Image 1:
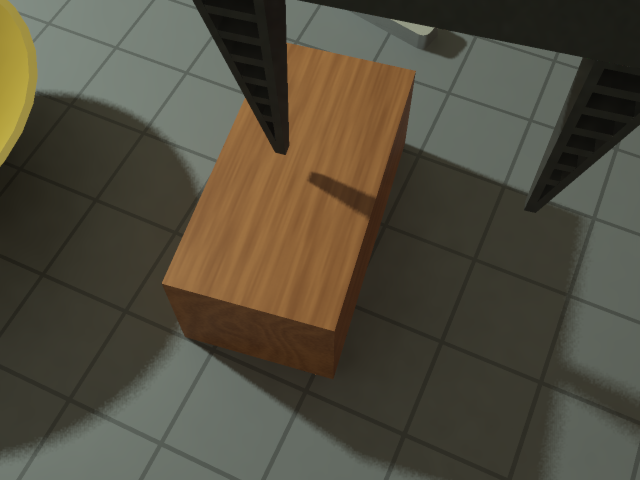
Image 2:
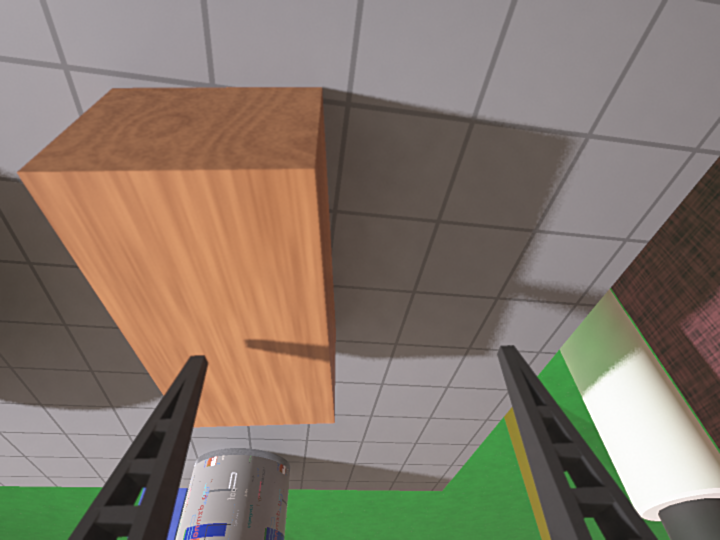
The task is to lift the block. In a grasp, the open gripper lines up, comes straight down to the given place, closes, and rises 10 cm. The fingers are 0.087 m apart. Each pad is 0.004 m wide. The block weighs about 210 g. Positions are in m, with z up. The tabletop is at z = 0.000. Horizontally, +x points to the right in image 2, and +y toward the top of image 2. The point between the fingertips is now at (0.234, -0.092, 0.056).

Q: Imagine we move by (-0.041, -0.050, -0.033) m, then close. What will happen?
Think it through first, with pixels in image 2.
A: Open fingertips: (159, 363) and (357, 357)
Their height above the table: 0.024 m
Way in: clear.
The fingers overlap it by 0.025 m from their tips.
Width at the pads: 0.061 m
Once gripped, the pads press on it head-on.
Weight: about 210 g
Center of mass: (242, 284), 0.049 m horizontally from the middle of where it's gripped
The pads can hold that.
Answer: It's held firmly, and lifts cleanly.

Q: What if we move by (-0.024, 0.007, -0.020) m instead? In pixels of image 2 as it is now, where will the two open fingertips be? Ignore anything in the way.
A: (141, 295) and (413, 287)

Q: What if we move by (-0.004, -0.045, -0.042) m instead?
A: (246, 335) and (438, 329)

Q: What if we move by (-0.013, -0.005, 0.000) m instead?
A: (167, 369) and (453, 359)

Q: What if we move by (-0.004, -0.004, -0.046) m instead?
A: (227, 264) and (451, 257)

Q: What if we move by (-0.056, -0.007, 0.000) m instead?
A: (27, 376) and (314, 367)

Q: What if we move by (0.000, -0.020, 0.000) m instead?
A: (223, 393) and (484, 385)

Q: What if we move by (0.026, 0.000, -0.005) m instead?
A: (297, 343) and (578, 334)
